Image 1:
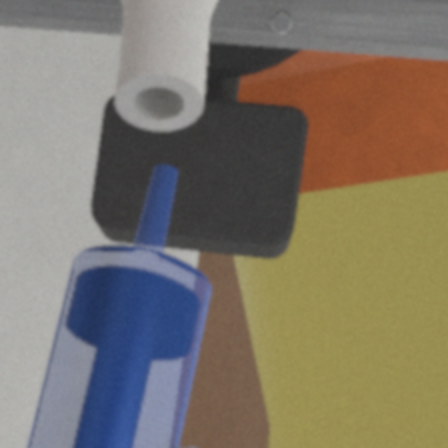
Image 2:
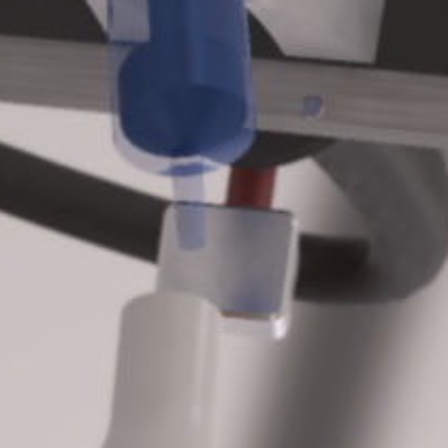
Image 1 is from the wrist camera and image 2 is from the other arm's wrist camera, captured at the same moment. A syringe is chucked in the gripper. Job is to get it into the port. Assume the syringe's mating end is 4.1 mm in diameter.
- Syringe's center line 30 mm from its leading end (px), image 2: (177, 41)

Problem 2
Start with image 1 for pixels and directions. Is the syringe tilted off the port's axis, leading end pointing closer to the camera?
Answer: Yes
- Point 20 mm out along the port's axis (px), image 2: (183, 179)
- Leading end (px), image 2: (192, 243)
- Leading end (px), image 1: (165, 171)
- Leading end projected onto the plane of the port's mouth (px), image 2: (186, 321)

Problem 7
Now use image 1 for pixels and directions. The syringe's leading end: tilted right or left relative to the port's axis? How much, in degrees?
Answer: Right, 7°

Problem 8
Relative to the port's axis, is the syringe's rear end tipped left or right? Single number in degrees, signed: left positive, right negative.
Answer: 7
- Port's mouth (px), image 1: (159, 103)
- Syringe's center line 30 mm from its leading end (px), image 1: (118, 380)
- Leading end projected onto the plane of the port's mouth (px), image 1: (171, 102)
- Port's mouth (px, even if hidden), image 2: (171, 318)

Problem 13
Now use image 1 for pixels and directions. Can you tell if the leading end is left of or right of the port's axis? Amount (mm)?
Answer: Right, 1.7 mm

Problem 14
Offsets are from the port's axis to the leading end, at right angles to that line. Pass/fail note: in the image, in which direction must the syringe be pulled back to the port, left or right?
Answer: Left
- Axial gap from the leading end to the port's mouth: 11.0 mm
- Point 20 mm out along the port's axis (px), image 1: (147, 231)
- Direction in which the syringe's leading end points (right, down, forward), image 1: [0.22, -0.95, 0.23]
